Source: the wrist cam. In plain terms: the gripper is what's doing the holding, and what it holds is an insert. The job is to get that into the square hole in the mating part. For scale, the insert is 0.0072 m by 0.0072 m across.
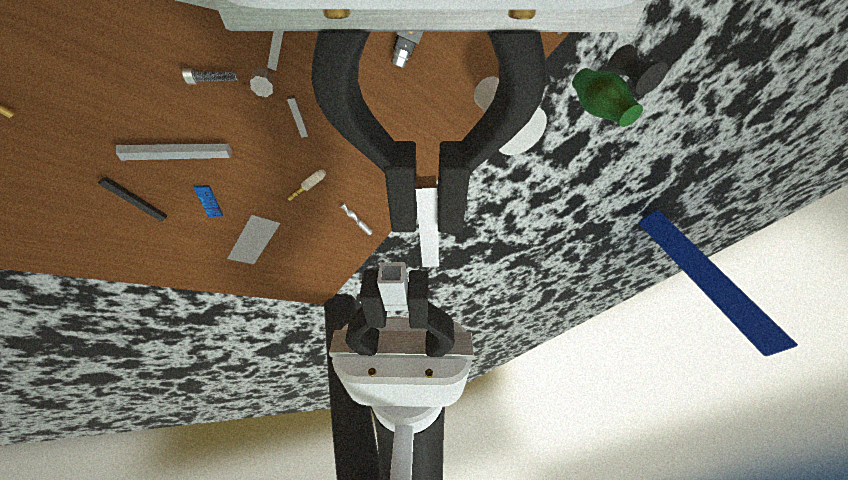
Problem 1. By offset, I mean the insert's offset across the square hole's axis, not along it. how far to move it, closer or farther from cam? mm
closer, 4 mm
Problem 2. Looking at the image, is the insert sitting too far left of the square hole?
No
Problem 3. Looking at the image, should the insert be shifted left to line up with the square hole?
Yes
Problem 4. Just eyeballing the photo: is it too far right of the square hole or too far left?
It's too far right.
